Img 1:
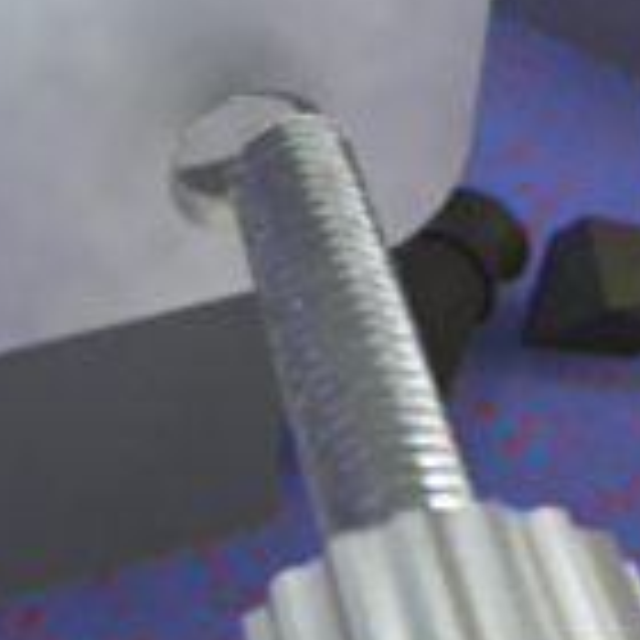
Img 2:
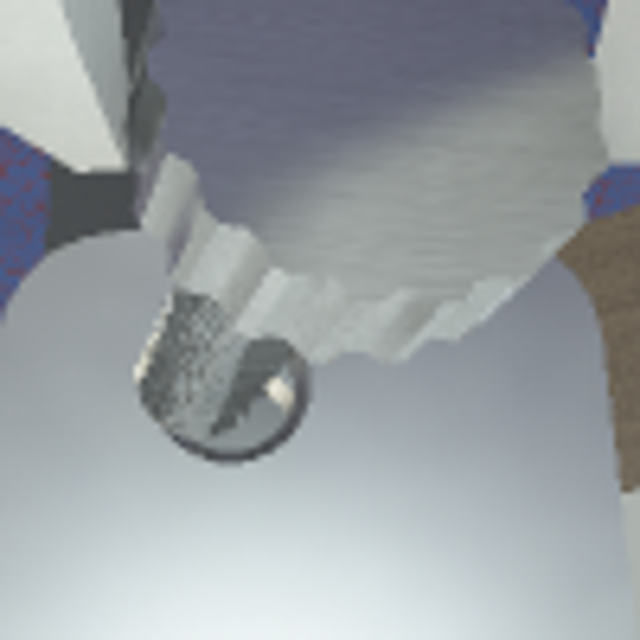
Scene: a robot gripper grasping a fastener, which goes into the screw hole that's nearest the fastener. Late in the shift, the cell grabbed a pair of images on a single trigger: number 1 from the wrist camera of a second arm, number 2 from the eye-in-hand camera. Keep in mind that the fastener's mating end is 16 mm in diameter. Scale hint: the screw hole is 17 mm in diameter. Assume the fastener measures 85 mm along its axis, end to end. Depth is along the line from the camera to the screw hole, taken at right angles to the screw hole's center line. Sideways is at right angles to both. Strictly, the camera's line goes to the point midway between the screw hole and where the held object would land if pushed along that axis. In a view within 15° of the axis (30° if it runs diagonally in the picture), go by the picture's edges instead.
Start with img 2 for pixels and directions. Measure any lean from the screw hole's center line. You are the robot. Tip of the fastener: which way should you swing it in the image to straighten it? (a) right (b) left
a

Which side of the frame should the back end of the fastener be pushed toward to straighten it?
Left

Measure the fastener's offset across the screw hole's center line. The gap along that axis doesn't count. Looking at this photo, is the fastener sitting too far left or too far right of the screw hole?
It's sitting too far left.

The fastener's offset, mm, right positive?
-4.5 mm
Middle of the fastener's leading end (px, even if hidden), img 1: [288, 161]
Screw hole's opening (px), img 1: [249, 162]
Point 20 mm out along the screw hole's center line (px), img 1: [316, 265]
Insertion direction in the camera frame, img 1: [-0.34, -0.59, 0.73]
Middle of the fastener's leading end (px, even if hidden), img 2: [195, 380]
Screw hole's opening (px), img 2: [230, 382]
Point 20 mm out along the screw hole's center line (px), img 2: [227, 336]
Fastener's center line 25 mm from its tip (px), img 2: [234, 318]
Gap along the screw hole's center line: 1.6 mm
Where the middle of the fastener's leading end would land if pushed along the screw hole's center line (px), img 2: [195, 384]
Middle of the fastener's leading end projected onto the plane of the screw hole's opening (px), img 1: [283, 154]
